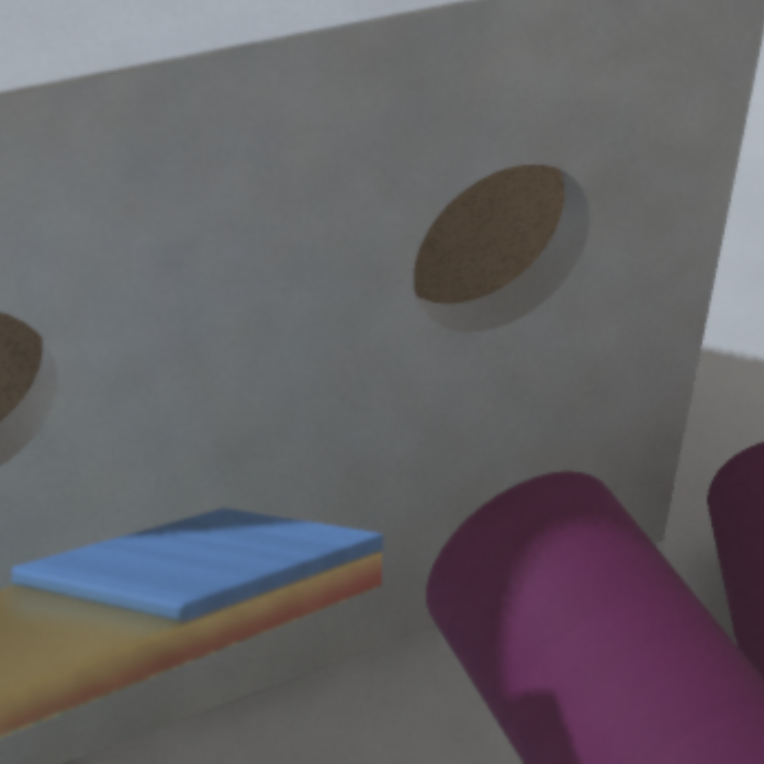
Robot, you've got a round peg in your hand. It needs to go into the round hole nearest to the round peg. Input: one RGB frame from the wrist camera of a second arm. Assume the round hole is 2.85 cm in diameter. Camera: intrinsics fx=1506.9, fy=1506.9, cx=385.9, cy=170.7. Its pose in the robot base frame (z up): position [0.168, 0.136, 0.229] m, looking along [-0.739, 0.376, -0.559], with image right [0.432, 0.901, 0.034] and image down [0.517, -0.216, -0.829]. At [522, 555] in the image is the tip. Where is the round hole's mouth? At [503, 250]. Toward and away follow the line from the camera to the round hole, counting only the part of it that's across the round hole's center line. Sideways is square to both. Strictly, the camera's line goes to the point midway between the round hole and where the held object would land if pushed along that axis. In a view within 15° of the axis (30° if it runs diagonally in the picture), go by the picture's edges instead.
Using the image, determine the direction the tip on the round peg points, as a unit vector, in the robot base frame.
[-1.00, -0.01, 0.00]
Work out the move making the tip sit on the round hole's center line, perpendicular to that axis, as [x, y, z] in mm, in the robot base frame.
[0.0, 15.3, 19.5]
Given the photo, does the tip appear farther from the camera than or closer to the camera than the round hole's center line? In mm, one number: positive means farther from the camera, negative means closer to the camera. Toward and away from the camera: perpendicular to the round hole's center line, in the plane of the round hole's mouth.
9
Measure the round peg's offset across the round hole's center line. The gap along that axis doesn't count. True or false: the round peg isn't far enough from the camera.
False
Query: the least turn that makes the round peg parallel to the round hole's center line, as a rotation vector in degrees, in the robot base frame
[0, 0, 0]
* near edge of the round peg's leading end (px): [479, 507]
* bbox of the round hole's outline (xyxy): [413, 164, 589, 331]
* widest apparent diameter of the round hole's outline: 201 px
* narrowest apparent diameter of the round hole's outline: 136 px
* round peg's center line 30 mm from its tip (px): [656, 742]
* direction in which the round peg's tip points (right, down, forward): [-0.44, -0.51, 0.74]
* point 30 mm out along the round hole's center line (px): [619, 382]
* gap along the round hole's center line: 35 mm
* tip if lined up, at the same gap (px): [643, 409]
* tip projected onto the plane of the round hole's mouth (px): [400, 383]
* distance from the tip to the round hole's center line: 25 mm
